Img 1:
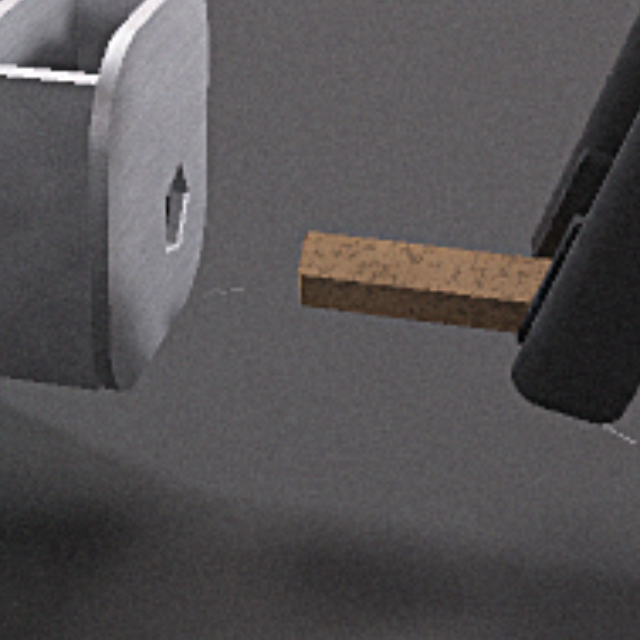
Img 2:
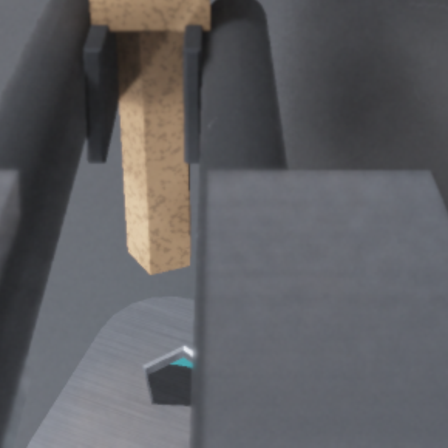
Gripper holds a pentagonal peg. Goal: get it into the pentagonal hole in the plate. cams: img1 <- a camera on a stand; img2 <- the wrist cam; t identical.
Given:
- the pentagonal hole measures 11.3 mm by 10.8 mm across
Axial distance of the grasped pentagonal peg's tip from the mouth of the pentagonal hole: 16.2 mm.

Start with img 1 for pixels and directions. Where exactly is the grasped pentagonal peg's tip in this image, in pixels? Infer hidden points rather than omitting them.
x=304, y=266

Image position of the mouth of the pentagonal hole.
x=176, y=210

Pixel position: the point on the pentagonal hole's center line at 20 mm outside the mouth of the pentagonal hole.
x=325, y=228

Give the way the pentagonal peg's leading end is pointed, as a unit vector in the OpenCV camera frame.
[-0.97, -0.10, 0.24]

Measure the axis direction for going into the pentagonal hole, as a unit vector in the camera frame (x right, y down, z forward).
[-0.97, -0.10, 0.24]

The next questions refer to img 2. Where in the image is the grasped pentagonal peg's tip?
x=162, y=253

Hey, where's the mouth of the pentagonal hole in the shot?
x=180, y=378

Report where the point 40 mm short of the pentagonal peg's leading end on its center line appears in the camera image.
x=155, y=40

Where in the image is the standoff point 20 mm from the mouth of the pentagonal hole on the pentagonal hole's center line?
x=177, y=287

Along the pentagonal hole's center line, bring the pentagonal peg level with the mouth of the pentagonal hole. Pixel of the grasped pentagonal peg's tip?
x=165, y=324

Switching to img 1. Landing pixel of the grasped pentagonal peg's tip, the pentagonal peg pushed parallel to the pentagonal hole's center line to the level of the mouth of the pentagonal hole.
x=188, y=252

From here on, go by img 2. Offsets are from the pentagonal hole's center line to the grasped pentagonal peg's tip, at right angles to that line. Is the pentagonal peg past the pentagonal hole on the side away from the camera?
Yes

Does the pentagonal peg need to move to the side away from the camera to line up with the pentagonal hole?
No

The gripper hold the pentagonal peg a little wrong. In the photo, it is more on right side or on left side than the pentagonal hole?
Left side

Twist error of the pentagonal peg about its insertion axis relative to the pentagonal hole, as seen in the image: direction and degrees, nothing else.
counterclockwise 22°

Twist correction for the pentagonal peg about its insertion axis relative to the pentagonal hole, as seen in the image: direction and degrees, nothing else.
clockwise 22°

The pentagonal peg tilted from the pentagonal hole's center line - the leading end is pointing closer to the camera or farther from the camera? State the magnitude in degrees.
0°
